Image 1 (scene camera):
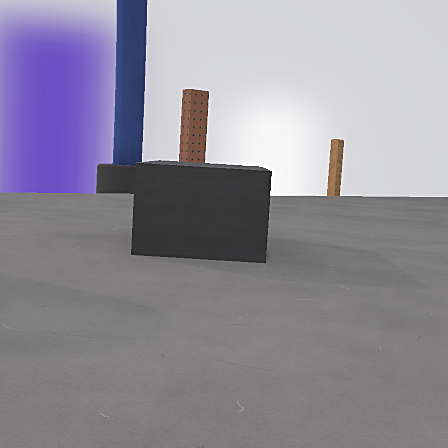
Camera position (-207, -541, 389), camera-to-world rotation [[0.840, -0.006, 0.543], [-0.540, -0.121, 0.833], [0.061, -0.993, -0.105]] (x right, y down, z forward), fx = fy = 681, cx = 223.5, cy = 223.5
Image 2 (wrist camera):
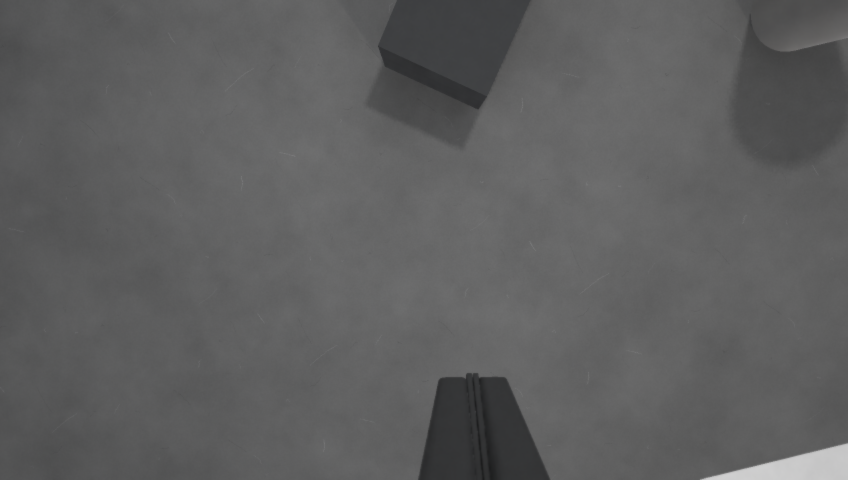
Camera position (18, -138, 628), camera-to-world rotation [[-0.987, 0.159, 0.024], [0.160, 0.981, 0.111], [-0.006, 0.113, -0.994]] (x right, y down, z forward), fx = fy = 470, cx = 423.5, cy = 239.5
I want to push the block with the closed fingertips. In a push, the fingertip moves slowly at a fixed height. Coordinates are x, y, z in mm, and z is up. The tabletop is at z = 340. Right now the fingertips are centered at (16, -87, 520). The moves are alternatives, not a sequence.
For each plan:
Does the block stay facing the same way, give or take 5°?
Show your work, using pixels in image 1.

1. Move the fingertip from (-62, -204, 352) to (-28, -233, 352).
Center of mass: (205, 204)
Path: (108, 213) to (191, 220)
The line of the push goes through the center of mass.
That leaves almost no lever to turn it.
Answer: Yes.

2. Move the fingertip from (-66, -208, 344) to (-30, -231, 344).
Center of mass: (205, 204)
Path: (102, 229) to (185, 234)
Looking along the push, its line passes 1 mm left of the center of mass.
That leaves almost no lever to turn it.
Answer: Yes.

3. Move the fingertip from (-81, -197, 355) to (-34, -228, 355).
Center of mass: (205, 204)
Path: (68, 207) to (175, 214)
Looking along the push, its line passes 1 mm left of the center of mass.
That leaves almost no lever to turn it.
Answer: Yes.

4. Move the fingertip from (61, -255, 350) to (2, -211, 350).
Center of mass: (205, 204)
Path: (346, 228) to (216, 219)
Looking along the push, its line passes 37 mm right of the center of mass.
Pushing on the right turns it counterclockwise.
Answer: No.

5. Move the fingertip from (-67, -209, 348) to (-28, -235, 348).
Center of mass: (205, 204)
Path: (102, 222) to (192, 228)
Looking along the push, its line passes 1 mm right of the center of mass.
That leaves almost no lever to turn it.
Answer: Yes.
